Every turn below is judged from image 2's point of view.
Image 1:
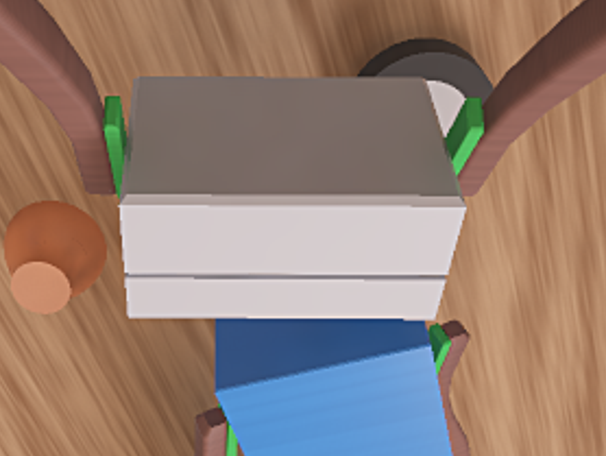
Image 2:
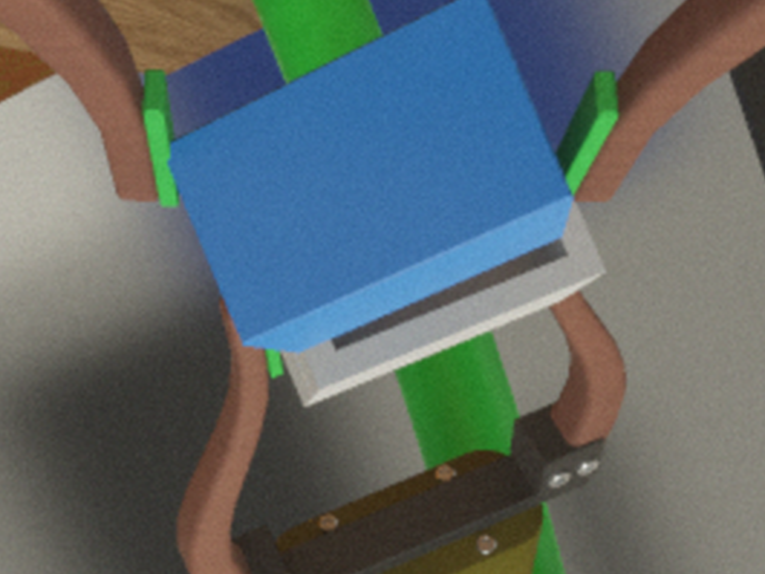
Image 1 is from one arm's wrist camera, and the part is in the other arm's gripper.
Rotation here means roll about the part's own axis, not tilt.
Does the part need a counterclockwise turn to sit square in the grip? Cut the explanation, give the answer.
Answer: No
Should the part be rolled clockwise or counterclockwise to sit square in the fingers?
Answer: Clockwise
